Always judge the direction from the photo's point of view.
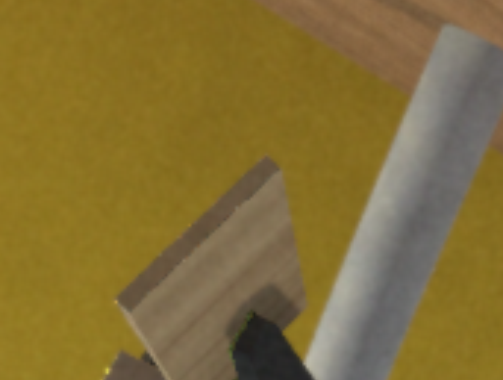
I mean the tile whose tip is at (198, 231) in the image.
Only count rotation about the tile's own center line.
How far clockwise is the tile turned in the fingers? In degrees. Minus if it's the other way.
15.8
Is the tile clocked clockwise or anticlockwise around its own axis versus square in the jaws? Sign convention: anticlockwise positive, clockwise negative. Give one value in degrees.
-15.8
